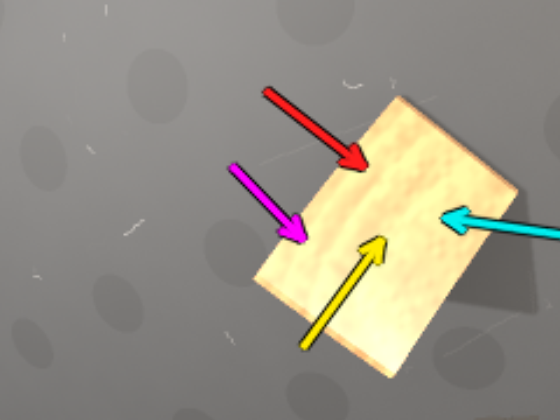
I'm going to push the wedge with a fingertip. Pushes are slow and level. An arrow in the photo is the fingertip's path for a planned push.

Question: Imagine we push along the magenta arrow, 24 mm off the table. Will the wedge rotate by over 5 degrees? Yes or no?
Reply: Yes
